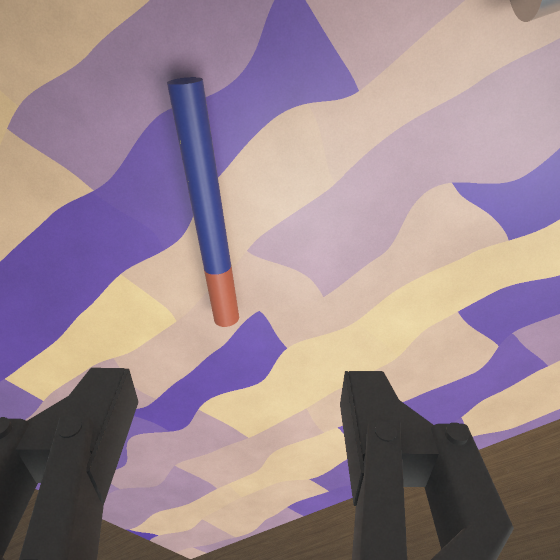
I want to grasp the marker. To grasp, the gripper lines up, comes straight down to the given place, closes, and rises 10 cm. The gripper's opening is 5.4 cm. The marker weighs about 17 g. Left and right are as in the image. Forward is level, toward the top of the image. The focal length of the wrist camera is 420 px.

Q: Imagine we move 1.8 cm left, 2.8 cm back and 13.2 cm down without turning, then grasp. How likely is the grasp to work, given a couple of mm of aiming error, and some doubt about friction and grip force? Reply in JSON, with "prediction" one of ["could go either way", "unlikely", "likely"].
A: {"prediction": "could go either way"}
